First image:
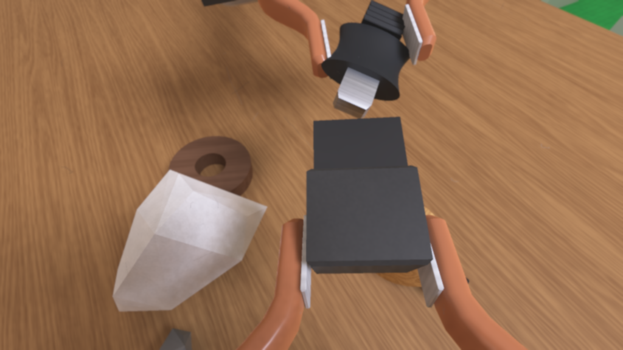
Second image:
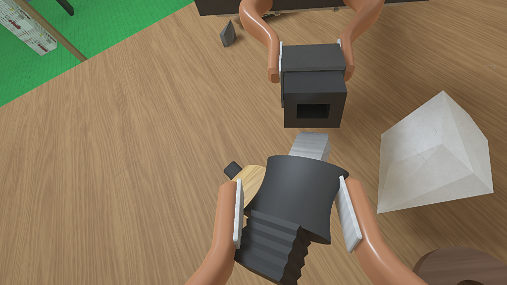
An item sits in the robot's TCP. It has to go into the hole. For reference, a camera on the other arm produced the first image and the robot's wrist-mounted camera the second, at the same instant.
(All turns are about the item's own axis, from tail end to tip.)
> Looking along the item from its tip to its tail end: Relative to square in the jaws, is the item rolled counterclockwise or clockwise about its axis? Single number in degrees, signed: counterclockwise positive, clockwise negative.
-21
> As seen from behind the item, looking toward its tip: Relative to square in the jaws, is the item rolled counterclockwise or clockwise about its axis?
Counterclockwise
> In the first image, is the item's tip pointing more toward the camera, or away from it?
Toward
